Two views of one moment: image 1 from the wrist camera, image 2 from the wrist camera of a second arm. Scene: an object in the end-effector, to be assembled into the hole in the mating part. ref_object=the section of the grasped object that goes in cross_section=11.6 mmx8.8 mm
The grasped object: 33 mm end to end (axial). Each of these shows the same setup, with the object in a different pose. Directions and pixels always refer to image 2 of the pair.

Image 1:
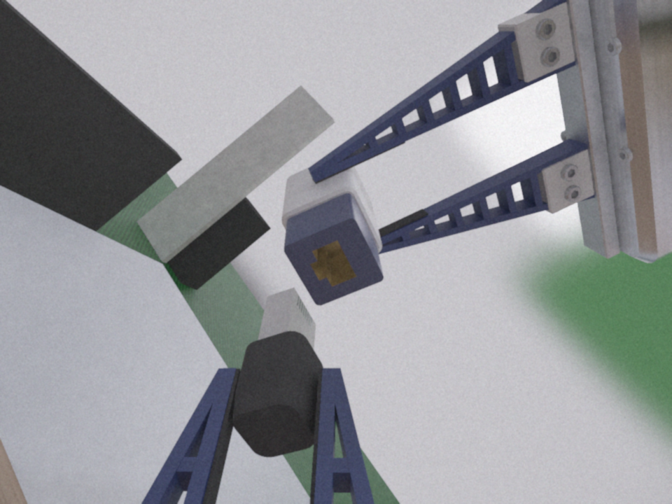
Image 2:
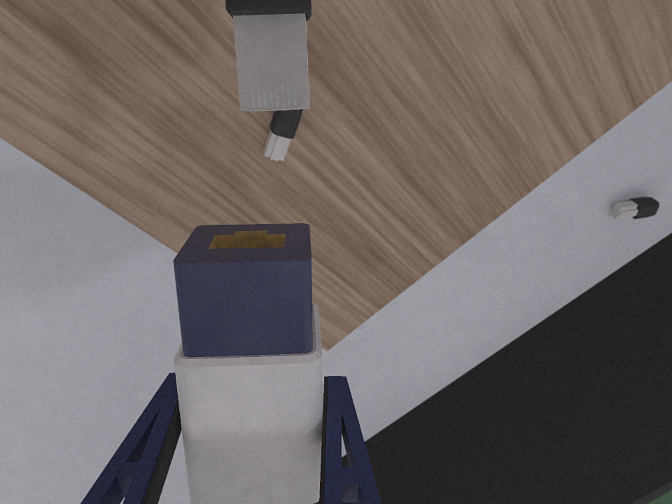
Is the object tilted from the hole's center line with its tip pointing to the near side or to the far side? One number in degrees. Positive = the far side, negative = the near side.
-5
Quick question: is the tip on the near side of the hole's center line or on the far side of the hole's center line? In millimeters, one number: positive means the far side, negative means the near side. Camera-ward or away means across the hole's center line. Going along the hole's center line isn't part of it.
8.6
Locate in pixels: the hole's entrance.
[248, 240]
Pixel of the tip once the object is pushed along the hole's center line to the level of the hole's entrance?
[280, 225]

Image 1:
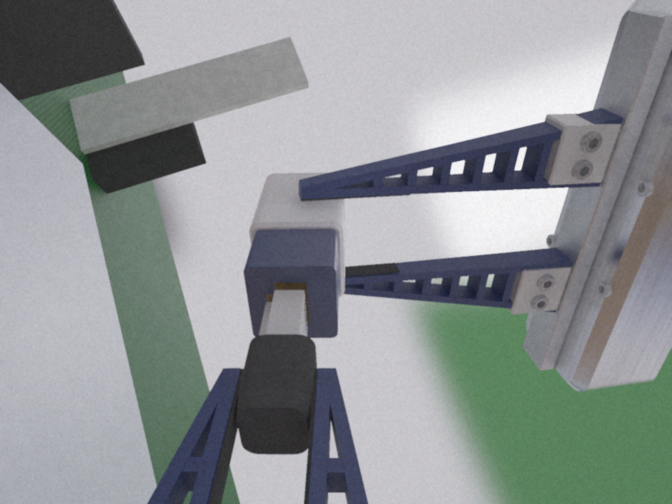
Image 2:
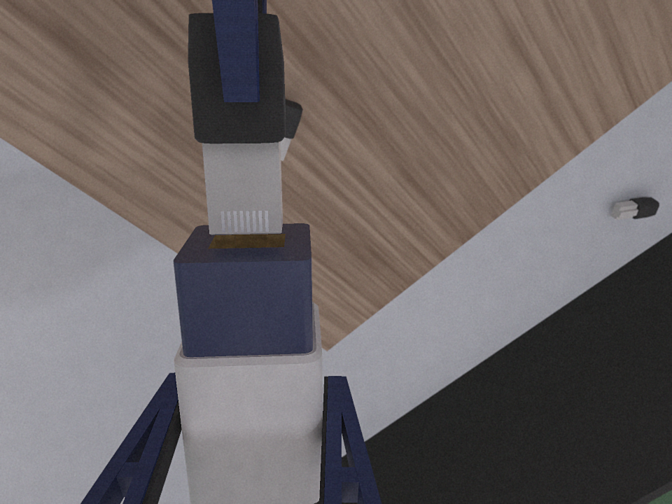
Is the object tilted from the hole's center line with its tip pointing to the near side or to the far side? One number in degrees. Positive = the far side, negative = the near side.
0
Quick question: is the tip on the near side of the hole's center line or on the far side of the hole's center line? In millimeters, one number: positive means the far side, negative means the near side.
0.0
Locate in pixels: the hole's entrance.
[248, 240]
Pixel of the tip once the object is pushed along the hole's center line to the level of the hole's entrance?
[248, 240]

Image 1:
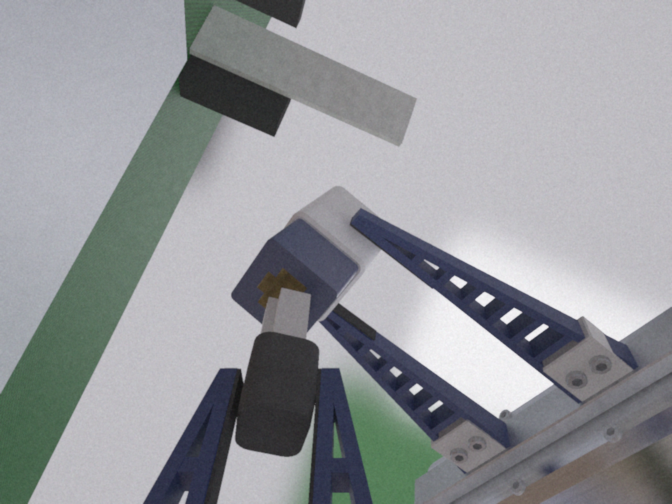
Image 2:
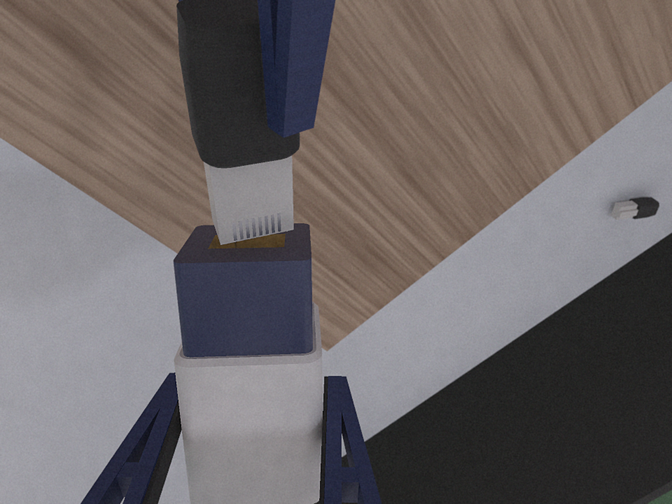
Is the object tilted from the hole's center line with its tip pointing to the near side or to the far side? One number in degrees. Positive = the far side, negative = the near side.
22
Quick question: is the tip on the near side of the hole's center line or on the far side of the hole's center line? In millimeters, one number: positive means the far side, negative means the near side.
-4.1
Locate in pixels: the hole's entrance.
[248, 240]
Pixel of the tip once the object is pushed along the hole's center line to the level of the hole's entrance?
[254, 248]

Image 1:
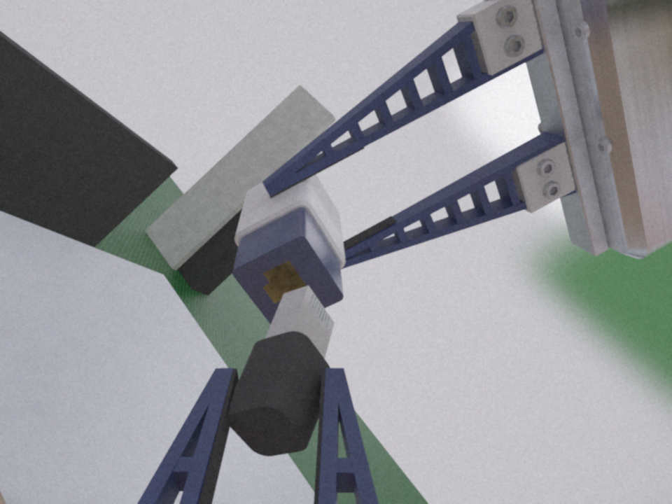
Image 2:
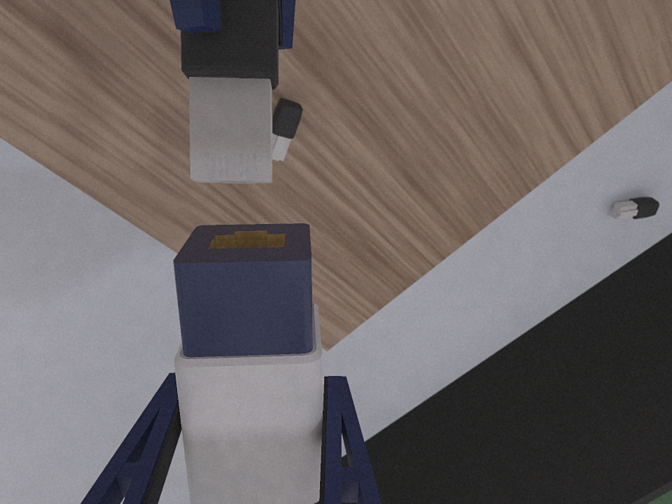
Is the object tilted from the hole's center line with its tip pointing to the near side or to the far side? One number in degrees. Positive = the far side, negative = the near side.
-14
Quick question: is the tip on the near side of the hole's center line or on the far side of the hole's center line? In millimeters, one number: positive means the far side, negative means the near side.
-4.9
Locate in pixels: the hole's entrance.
[248, 240]
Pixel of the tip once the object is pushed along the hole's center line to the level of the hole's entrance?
[237, 251]
